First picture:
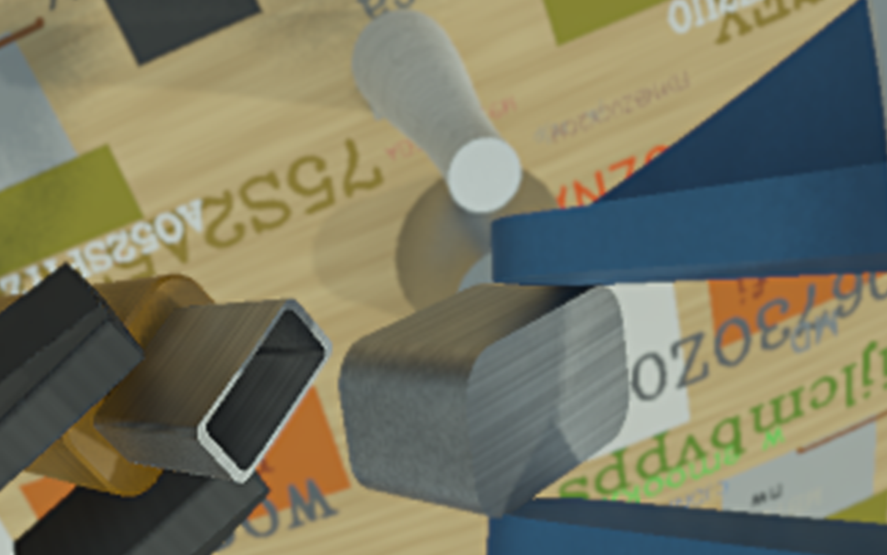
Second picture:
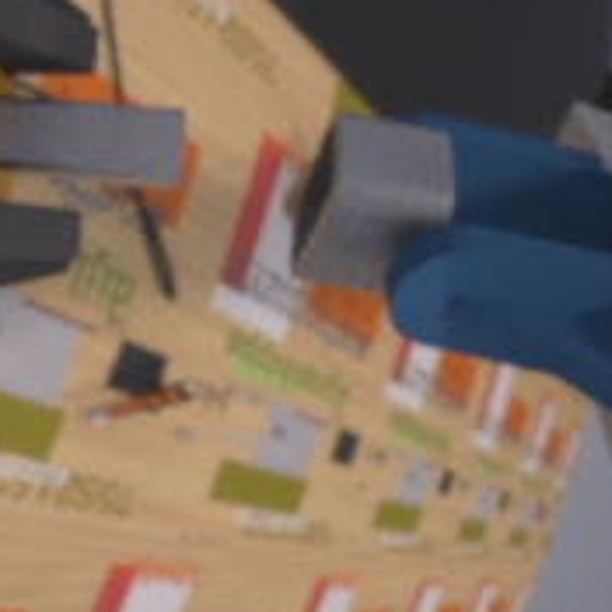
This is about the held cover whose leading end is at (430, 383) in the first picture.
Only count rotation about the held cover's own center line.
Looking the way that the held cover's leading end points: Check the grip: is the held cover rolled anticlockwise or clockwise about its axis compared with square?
anticlockwise
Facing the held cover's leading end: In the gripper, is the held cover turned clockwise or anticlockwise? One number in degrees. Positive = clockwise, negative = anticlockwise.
18
